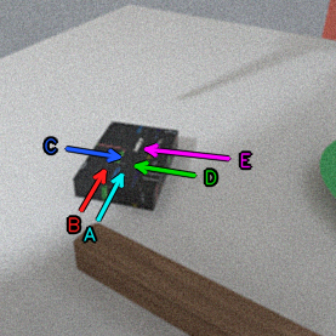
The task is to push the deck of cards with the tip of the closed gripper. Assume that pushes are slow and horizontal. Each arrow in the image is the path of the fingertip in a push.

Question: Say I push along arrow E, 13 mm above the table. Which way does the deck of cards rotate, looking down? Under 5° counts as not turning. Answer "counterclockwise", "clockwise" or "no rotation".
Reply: counterclockwise
